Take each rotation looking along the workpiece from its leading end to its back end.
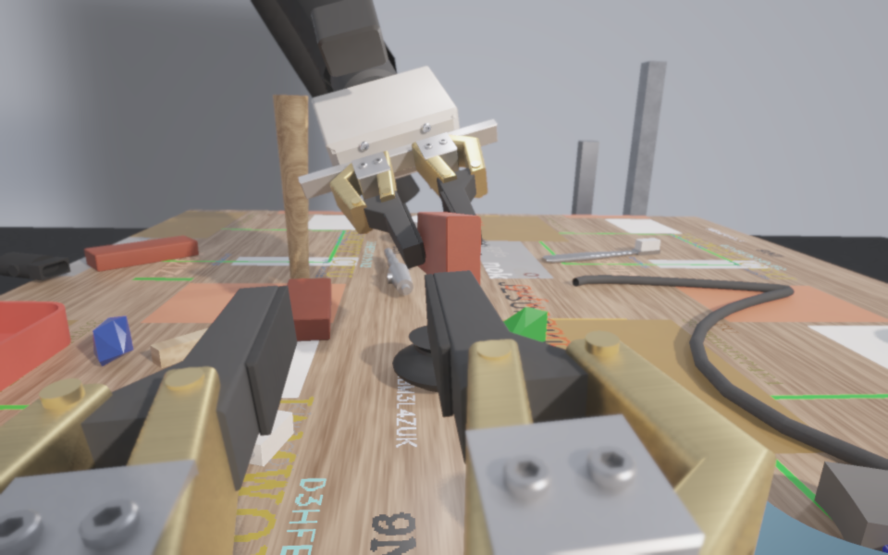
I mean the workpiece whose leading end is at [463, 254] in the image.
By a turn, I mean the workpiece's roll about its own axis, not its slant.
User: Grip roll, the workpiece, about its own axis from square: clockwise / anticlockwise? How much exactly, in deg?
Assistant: clockwise, 17 deg
